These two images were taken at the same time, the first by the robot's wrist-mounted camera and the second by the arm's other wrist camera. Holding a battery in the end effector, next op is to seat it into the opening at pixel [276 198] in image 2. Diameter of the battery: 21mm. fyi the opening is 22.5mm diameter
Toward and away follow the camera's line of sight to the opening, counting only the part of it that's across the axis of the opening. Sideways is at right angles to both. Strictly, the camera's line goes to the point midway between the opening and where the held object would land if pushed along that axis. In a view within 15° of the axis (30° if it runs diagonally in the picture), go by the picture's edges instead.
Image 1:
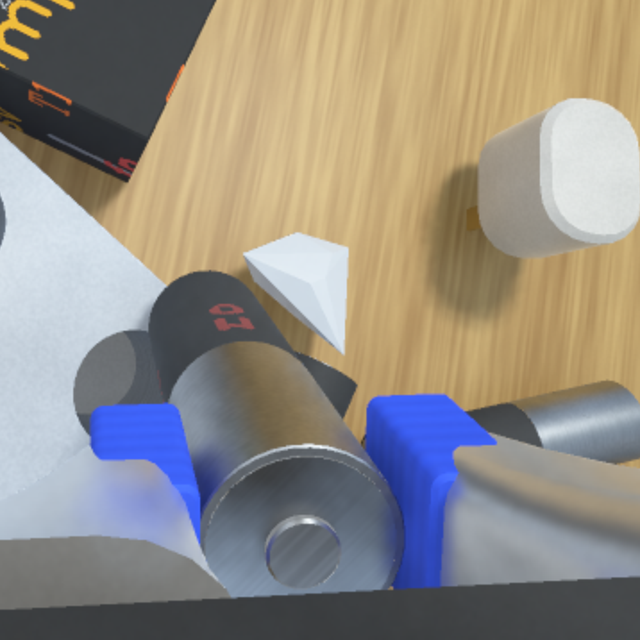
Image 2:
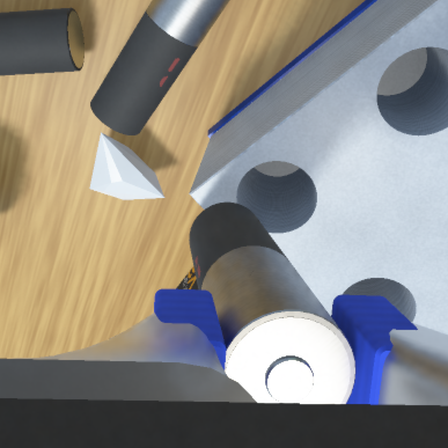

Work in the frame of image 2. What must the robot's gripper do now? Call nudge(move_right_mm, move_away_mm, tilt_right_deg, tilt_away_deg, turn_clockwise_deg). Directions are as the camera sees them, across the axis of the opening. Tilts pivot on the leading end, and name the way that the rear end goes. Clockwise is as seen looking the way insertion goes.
nudge(12.8, -11.5, -12, 14, 0)
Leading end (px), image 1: (205, 325)
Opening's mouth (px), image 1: (133, 391)
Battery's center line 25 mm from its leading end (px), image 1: (227, 376)
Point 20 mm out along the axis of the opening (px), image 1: (163, 408)
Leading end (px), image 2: (226, 238)
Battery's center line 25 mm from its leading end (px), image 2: (240, 269)
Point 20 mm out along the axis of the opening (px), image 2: (276, 232)
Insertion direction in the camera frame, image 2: [0.15, -0.37, 0.92]
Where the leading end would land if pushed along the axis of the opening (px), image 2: (227, 228)
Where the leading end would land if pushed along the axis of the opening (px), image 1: (195, 323)
